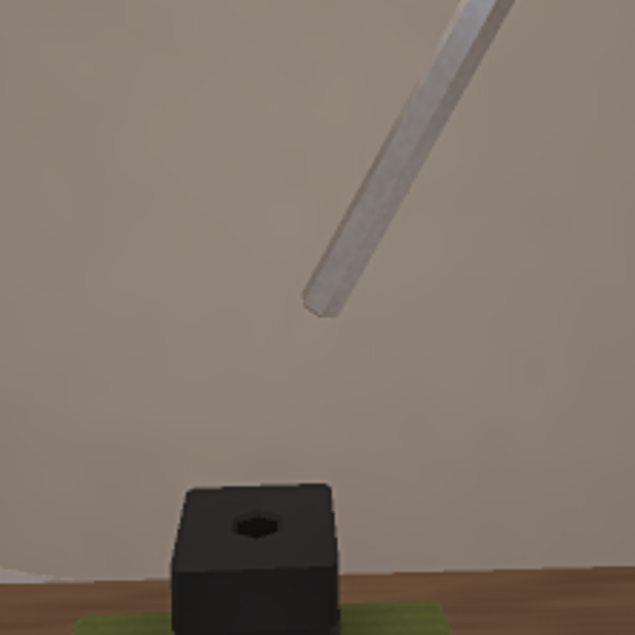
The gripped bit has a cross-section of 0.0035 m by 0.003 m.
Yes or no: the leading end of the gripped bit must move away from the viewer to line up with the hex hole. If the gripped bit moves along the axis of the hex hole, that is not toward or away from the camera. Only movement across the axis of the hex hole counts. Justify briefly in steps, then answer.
Tip at (318, 307), hex hole at (257, 523)
Gap along the axis ≈ 20.3 mm
Pushed straight in, it lands at (321, 551)
Its miss has a component of 30.4 px toward the viewer
Scale that way ≈ 6.25 px/mm
Offset = 30.4 / 6.25 = 4.9 mm
So: yes

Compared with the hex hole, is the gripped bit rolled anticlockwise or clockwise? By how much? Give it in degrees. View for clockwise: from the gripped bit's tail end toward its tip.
Hard to tell from this view: somewhere between 12° clockwise and 19° anticlockwise. A closer look or another angle would help.

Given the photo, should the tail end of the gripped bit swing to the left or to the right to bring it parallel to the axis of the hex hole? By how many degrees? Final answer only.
left, 26°

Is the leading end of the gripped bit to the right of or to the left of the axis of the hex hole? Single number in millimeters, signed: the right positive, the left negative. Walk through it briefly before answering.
Tip at (318, 307), hex hole at (257, 523)
Gap along the axis ≈ 20.3 mm
Pushed straight in, it lands at (321, 551)
Its miss has a component of 63.8 px to the right
Scale that way ≈ 11.98 px/mm
Offset = 63.8 / 11.98 = 5.3 mm
So: 5.3

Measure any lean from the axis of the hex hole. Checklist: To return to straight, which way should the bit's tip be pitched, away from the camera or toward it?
The tip should be pitched 14° toward the camera.

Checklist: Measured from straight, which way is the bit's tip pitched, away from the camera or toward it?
The tip is pitched 14° away from the camera.

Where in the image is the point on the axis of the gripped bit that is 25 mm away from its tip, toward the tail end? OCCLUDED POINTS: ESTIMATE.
(472, 28)

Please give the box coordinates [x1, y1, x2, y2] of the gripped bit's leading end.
[300, 295, 336, 319]

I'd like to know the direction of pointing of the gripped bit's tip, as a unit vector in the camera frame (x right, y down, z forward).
[-0.45, 0.85, 0.27]

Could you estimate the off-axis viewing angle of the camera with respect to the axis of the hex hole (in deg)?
62°

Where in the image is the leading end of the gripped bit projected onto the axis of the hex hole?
(252, 293)

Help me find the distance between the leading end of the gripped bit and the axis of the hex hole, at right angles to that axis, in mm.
7.2 mm
